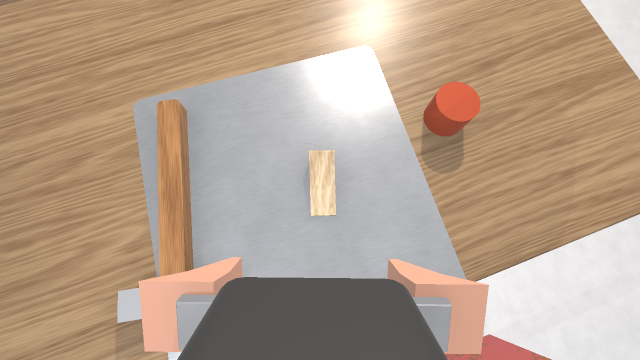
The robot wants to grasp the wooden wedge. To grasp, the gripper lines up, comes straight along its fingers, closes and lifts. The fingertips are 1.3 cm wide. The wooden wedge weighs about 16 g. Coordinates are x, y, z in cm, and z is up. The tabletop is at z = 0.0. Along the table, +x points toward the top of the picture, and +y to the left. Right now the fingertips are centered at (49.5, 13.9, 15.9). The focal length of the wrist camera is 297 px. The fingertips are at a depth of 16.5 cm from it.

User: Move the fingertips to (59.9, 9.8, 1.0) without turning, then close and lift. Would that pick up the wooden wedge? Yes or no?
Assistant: No
